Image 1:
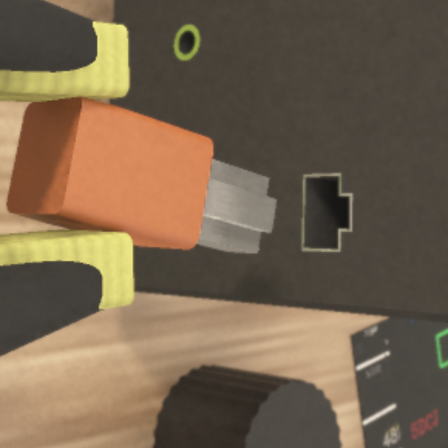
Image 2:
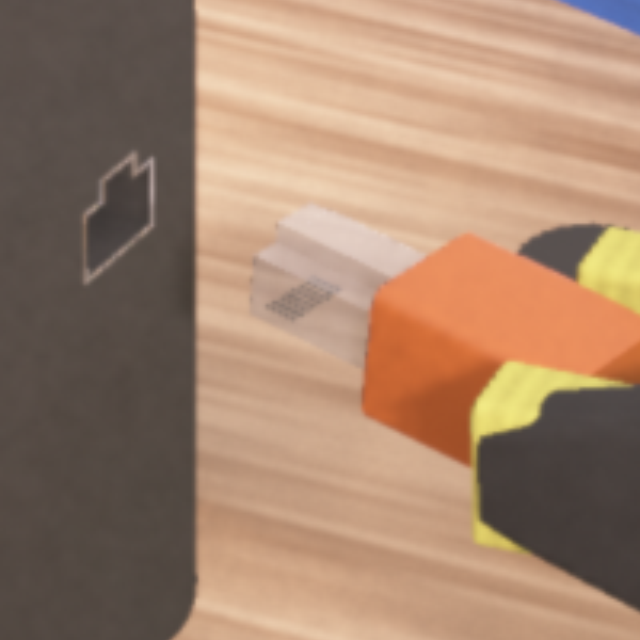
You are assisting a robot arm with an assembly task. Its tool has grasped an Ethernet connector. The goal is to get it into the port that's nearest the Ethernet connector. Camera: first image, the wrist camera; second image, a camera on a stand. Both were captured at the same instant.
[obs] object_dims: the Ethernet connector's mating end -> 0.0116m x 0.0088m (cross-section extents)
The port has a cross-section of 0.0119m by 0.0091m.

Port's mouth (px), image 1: (321, 212)
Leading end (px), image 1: (249, 215)
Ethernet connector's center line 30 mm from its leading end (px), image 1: (91, 169)
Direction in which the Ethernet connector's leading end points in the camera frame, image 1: [0.79, 0.24, 0.56]
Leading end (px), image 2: (288, 260)
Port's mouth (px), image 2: (118, 220)
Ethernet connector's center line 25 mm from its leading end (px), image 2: (499, 363)
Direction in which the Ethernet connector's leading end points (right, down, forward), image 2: [-0.82, -0.38, 0.43]
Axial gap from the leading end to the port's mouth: 17.8 mm
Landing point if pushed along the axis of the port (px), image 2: (126, 212)
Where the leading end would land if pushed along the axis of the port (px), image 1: (322, 220)
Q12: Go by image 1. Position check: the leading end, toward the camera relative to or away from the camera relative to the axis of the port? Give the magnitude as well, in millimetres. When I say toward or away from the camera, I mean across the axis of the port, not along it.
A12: Toward, 0.3 mm
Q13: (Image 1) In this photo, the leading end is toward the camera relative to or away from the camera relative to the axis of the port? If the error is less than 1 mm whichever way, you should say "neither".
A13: neither
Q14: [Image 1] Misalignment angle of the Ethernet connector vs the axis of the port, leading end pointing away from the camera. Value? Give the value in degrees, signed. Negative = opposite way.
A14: -4
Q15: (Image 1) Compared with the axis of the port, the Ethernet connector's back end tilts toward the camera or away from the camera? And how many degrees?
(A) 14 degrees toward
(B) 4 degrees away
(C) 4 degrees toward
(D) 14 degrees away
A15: B
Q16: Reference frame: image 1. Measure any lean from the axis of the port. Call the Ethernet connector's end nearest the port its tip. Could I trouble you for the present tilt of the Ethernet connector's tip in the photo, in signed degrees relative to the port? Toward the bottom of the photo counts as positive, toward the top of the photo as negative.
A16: +9°
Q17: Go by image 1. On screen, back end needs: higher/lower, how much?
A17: Lower, 9°
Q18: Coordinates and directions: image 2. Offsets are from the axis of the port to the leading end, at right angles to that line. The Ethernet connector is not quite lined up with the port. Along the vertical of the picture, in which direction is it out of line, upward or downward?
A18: Upward
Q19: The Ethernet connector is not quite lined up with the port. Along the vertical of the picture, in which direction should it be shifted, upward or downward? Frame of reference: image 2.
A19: Downward
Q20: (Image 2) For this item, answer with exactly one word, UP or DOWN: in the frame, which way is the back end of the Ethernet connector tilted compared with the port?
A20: DOWN
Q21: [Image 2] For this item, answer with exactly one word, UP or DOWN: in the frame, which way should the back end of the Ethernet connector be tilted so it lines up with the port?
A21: UP
